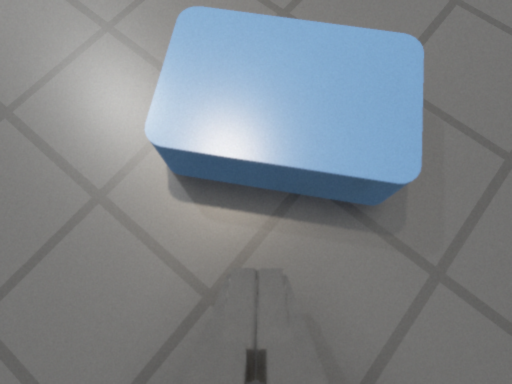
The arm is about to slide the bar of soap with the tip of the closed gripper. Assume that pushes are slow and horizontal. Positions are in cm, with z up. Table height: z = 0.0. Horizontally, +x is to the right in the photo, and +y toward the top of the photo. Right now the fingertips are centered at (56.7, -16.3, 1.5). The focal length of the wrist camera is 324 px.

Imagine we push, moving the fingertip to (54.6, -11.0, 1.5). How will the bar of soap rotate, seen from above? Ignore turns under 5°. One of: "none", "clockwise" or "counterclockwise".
clockwise

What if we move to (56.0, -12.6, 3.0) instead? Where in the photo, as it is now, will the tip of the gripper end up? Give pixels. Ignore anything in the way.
(231, 149)

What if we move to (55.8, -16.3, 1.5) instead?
(225, 281)

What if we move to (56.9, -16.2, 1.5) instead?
(263, 277)
